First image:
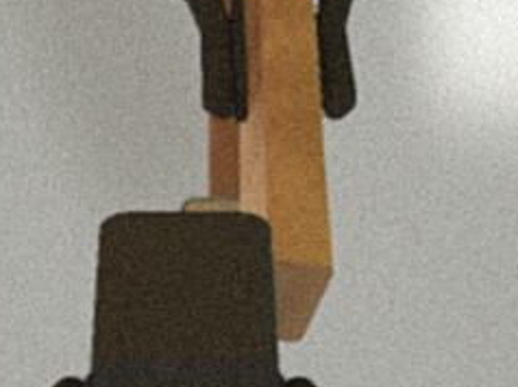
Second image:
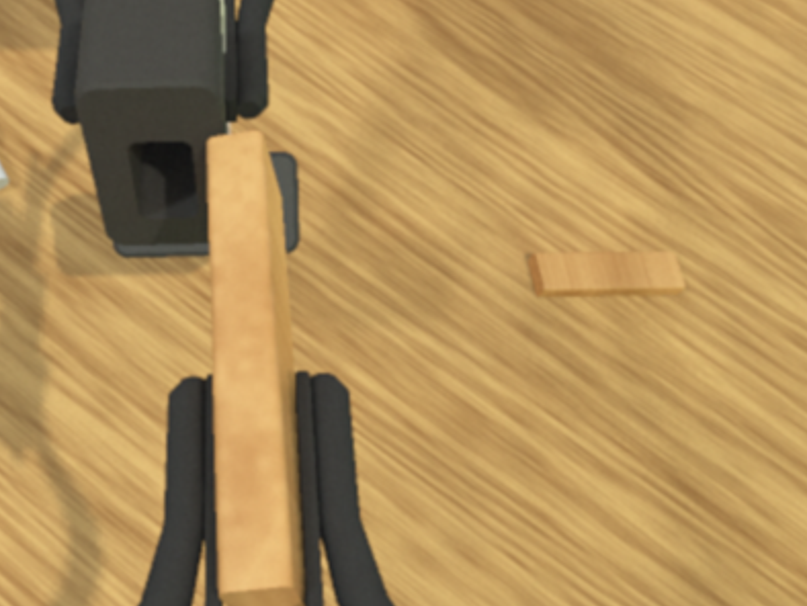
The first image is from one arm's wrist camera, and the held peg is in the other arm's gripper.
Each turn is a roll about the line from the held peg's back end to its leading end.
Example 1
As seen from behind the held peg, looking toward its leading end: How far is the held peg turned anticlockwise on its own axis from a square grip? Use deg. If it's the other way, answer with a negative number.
10
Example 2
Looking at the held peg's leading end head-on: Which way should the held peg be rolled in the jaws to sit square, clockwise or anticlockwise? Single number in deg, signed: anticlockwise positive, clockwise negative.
10
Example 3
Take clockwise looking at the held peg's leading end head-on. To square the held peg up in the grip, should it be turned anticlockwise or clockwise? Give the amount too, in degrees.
anticlockwise, 10°
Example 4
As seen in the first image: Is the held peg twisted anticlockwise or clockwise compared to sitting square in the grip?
clockwise
